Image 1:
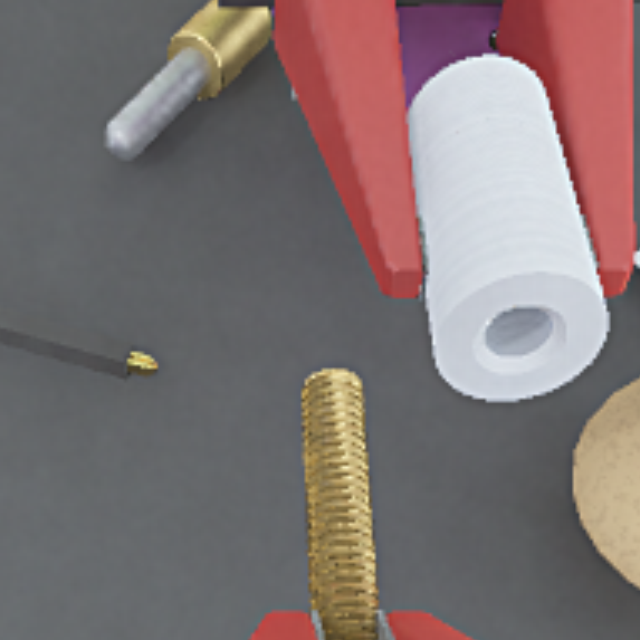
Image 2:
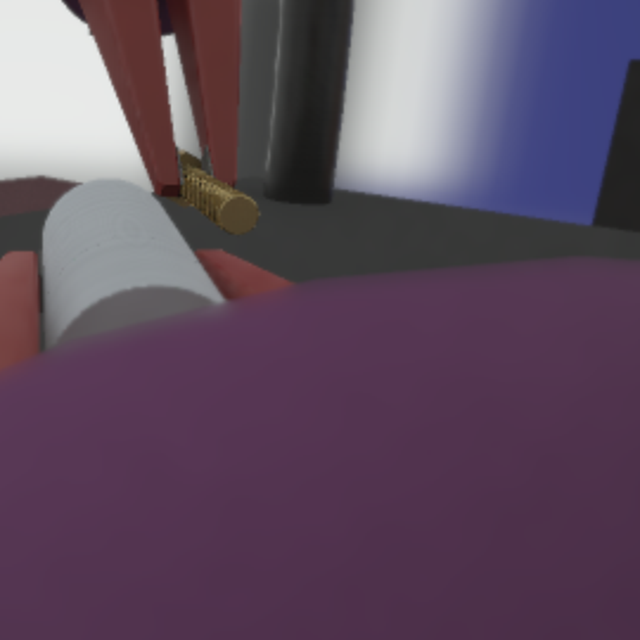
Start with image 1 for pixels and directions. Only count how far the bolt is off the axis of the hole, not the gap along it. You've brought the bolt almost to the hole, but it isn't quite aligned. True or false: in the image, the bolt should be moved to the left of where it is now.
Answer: False
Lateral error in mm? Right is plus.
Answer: -30.7 mm
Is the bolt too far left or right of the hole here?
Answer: left
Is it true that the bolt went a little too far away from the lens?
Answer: No
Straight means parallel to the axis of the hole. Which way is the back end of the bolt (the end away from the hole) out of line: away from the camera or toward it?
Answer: Away from the camera
